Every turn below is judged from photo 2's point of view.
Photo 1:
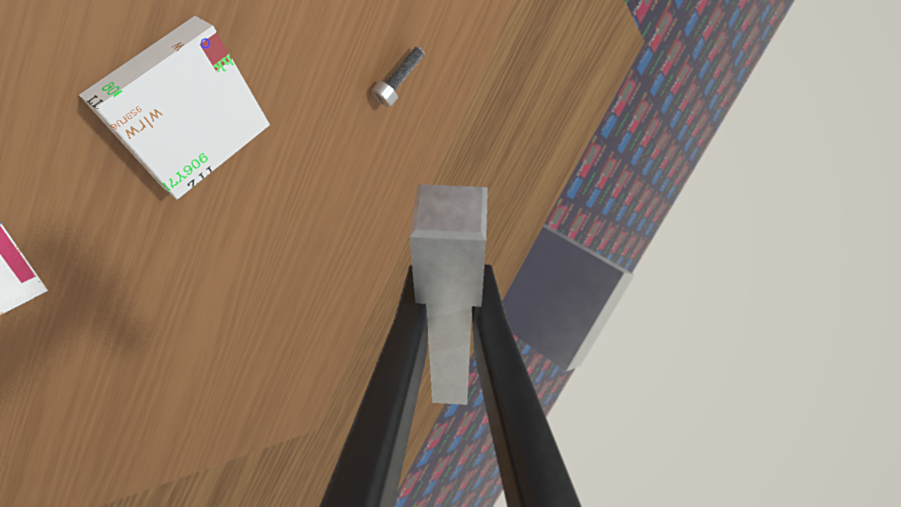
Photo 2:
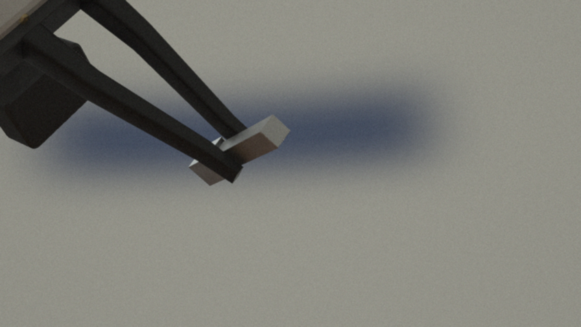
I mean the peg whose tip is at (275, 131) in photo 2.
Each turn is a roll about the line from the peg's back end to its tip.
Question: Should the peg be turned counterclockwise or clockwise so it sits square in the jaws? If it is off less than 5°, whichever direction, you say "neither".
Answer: neither
